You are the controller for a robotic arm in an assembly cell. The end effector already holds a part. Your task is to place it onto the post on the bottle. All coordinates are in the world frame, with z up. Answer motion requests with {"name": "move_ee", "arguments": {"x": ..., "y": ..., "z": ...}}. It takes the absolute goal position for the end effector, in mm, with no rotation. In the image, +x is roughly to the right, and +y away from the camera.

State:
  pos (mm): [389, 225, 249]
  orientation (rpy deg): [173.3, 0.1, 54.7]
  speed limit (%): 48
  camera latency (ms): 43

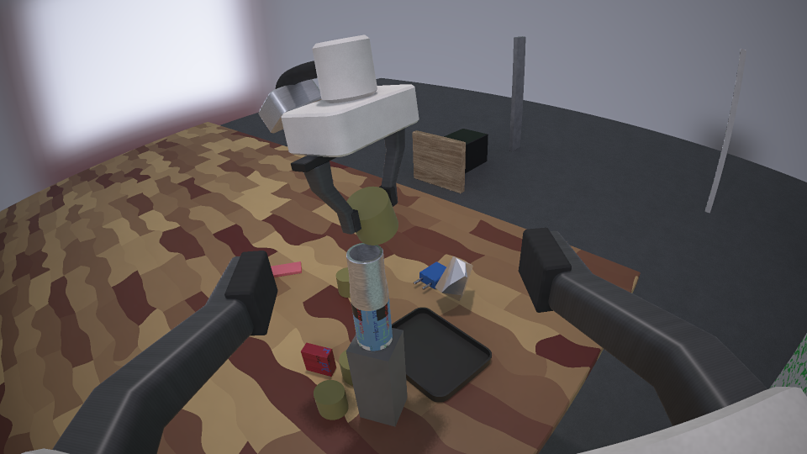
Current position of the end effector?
[389, 225, 249]
